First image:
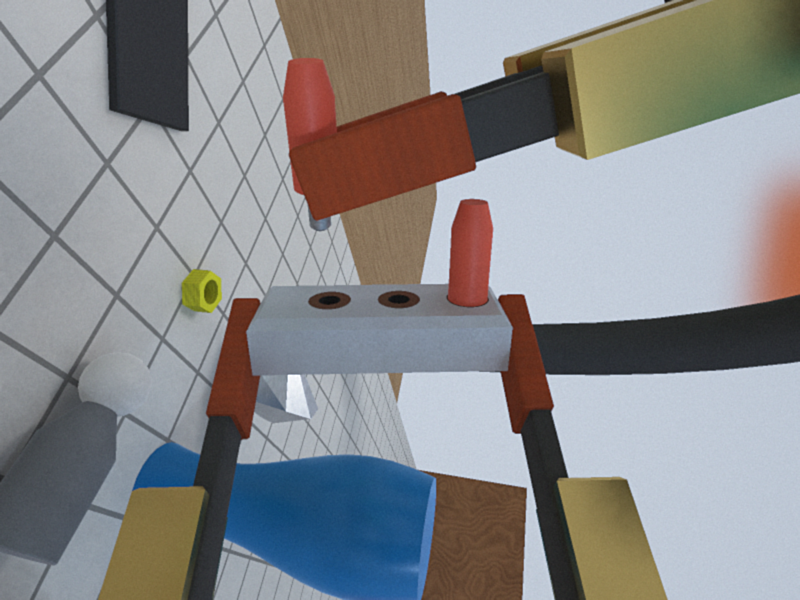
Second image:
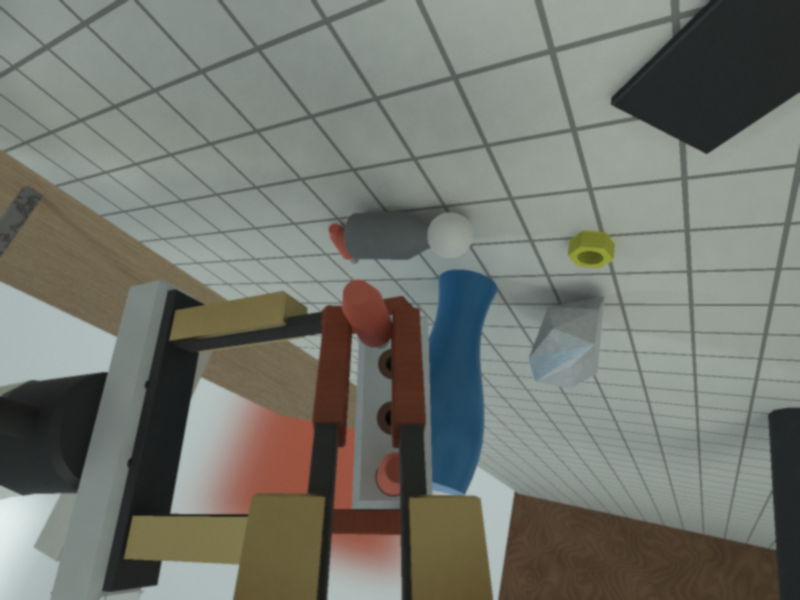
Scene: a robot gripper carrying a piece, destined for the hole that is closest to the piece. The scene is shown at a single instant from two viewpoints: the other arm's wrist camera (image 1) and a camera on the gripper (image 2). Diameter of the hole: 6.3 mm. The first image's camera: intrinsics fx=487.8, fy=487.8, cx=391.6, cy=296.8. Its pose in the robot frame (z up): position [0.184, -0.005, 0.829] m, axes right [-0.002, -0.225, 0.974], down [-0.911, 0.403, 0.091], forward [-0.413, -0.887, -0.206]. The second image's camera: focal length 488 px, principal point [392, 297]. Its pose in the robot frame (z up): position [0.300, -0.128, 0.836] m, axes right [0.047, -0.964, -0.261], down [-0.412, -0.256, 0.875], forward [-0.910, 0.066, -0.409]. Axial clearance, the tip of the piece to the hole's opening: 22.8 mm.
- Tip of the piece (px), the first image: [320, 227]
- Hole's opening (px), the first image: [329, 300]
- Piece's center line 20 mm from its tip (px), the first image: [313, 150]
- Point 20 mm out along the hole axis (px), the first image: [325, 232]
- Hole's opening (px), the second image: [394, 363]
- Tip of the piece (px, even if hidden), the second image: [381, 342]
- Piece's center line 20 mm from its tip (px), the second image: [370, 319]
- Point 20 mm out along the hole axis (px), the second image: [397, 346]
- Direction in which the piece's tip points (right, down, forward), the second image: [0.14, 0.41, 0.90]
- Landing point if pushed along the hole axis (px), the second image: [379, 362]
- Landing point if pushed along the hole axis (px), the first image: [326, 308]

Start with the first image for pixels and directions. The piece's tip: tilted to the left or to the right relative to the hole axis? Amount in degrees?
Right, 1°

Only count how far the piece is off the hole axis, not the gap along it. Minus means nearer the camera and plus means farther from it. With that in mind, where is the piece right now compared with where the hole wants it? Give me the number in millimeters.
-5 mm

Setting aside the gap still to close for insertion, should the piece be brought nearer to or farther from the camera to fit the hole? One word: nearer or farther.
farther

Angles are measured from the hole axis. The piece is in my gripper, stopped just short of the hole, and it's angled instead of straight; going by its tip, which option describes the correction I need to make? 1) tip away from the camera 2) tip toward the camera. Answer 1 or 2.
2

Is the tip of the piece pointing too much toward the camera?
No

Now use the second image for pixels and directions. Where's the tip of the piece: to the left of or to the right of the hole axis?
Left
